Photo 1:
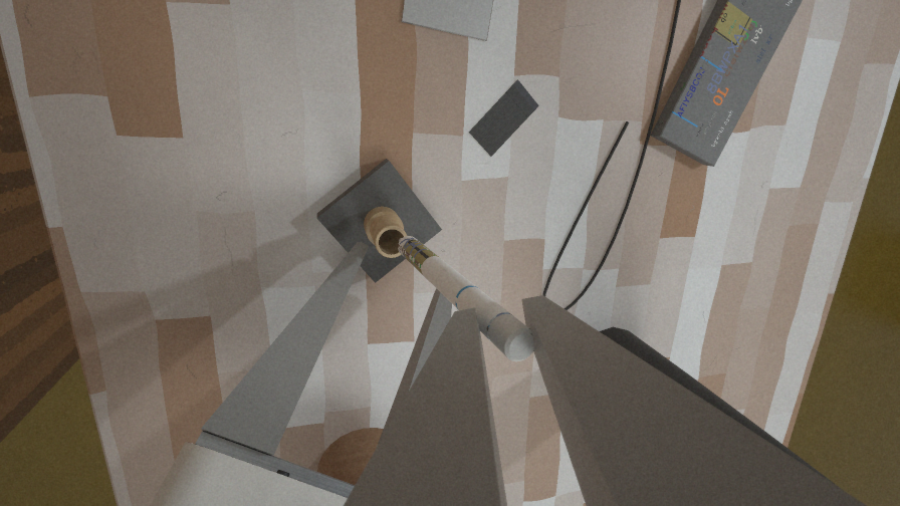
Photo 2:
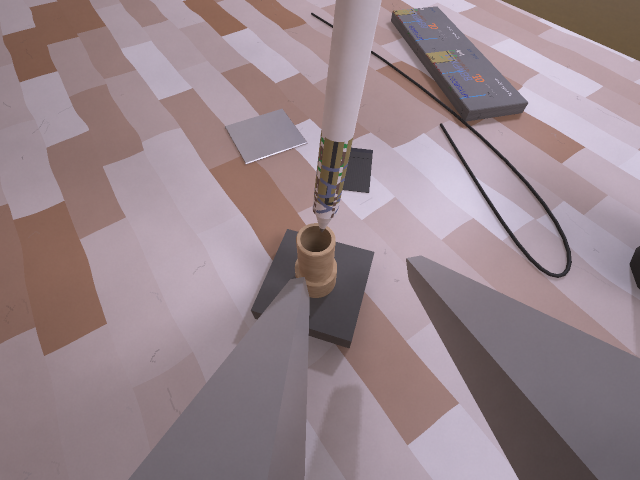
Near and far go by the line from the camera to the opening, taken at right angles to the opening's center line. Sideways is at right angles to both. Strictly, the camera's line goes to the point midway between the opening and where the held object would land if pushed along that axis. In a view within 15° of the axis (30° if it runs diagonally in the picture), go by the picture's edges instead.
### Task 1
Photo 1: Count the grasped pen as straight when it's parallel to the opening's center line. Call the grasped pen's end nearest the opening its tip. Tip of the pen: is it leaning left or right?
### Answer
Left.
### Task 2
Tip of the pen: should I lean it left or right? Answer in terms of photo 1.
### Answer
Right.
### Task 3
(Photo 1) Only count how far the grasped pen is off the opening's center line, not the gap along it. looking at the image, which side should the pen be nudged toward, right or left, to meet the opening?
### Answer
left
